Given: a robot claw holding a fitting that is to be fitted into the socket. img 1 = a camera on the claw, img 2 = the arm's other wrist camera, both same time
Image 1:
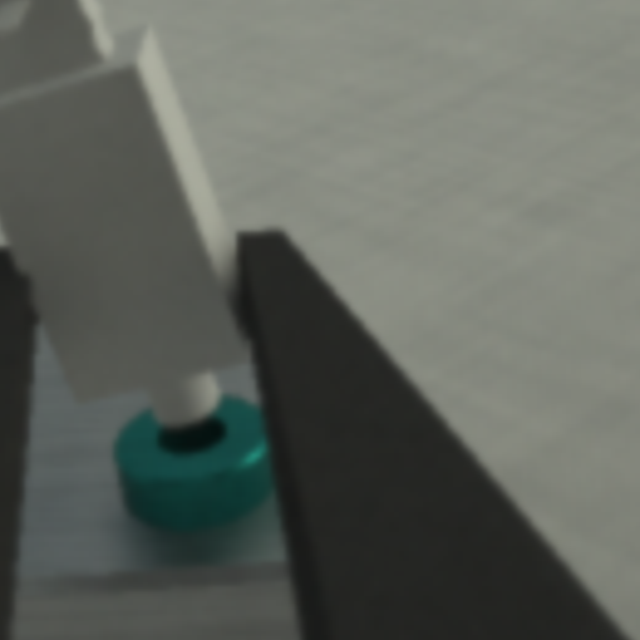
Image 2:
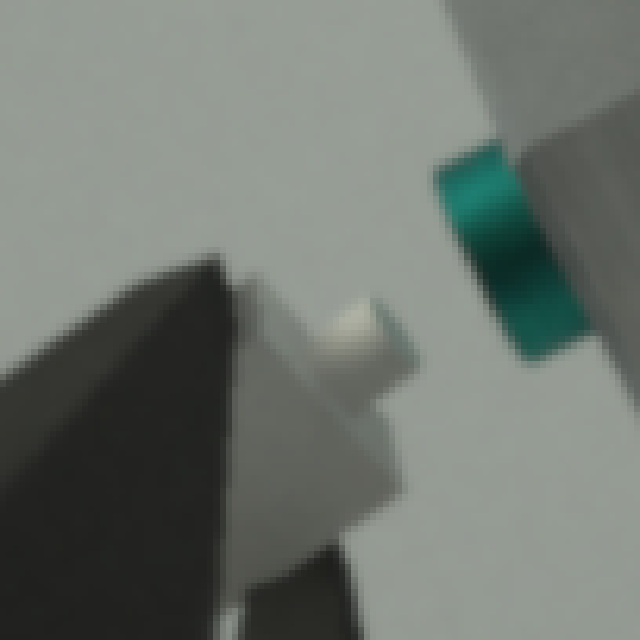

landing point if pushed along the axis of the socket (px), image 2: [482, 289]
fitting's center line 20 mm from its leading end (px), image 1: [115, 224]
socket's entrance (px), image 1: [191, 434]

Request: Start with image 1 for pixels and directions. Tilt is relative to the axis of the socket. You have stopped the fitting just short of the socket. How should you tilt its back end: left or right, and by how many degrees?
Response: Right, 10°
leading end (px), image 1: [188, 406]
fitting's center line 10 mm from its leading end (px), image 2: [285, 412]

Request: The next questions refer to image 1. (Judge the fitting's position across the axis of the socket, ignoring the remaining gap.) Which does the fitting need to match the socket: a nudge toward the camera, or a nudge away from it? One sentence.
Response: It needs a nudge away from the camera.

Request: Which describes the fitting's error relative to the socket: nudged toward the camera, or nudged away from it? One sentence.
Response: It's nudged toward the camera.
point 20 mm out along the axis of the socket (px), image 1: [159, 257]
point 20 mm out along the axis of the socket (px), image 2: [241, 387]
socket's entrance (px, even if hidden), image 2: [479, 269]
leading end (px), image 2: [396, 332]

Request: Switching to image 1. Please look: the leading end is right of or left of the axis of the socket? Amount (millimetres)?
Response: 0.1 mm right

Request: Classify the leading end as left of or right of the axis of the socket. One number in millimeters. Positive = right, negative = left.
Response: 0.1
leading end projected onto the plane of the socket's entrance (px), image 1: [198, 465]
